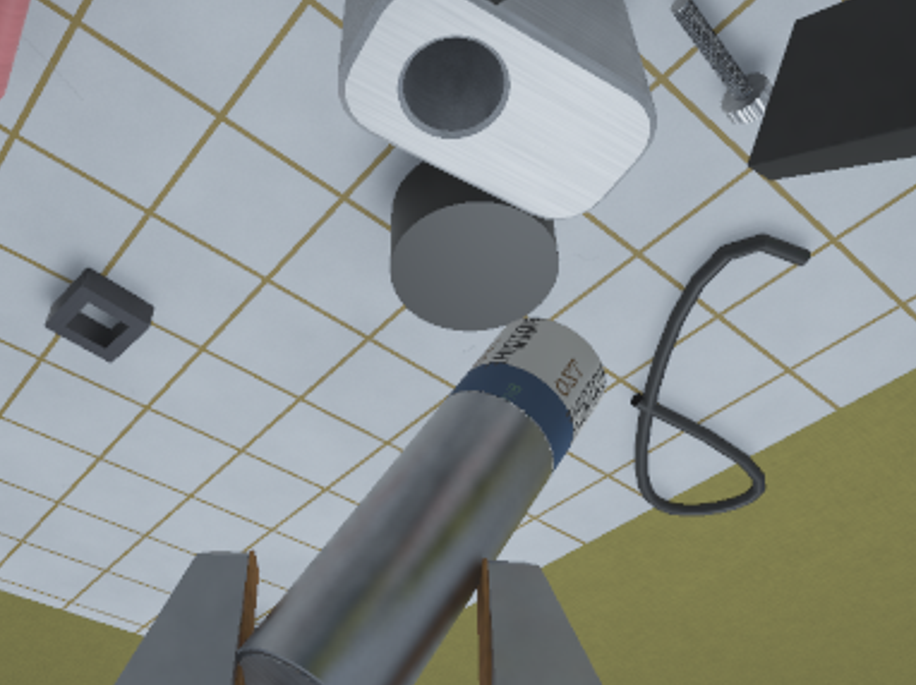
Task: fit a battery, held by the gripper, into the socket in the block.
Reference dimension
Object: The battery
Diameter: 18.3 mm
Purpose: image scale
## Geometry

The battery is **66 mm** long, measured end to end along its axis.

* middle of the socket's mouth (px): (453, 89)
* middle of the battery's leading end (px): (549, 367)
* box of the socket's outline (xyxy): [403, 40, 504, 133]
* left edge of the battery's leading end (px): (495, 354)
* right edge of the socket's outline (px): (504, 82)
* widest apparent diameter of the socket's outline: 102 px
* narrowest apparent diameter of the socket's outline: 93 px
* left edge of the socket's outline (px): (403, 96)
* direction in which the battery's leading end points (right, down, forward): [0.52, -0.63, 0.58]
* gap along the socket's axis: 71.2 mm
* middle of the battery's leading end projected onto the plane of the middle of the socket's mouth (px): (517, 104)
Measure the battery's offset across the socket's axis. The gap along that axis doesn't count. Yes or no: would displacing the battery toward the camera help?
Yes
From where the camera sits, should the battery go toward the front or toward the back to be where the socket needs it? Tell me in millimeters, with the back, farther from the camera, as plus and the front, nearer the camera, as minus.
-5.1 mm
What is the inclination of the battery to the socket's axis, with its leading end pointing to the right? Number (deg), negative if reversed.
30
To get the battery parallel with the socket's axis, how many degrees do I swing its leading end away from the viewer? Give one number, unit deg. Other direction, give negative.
-10
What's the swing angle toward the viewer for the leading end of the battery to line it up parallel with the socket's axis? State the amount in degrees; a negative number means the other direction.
10
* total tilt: 31°
